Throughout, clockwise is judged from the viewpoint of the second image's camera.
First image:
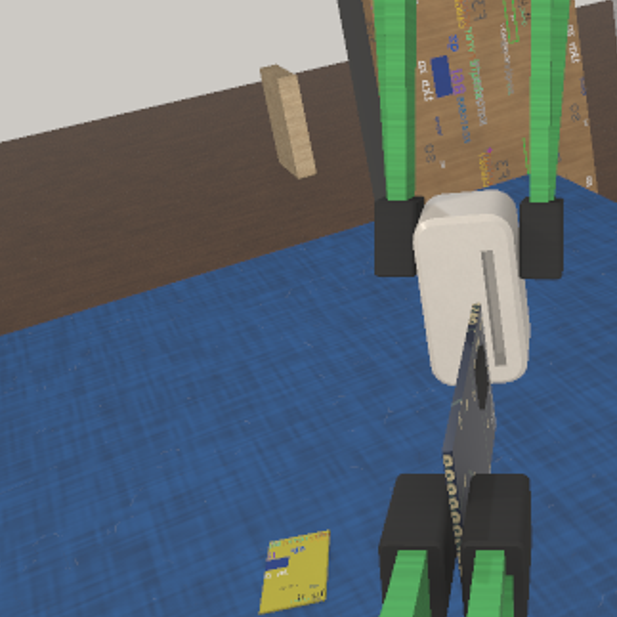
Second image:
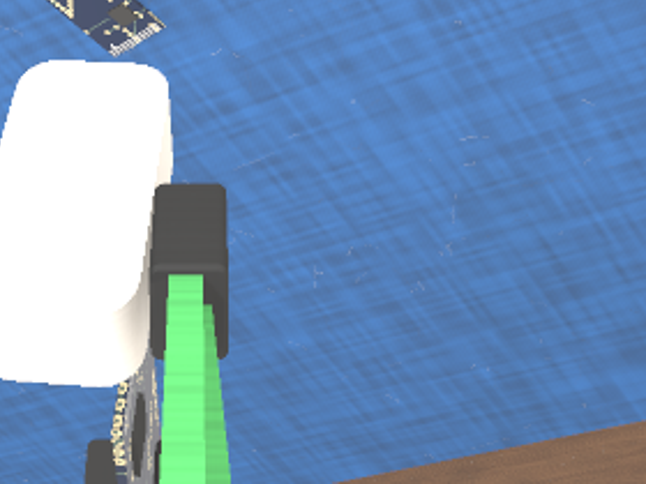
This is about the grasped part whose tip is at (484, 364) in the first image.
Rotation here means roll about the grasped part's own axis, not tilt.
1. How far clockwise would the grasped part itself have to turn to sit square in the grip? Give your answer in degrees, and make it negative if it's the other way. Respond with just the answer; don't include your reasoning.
-4
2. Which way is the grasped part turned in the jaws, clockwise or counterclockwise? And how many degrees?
Clockwise, 4°
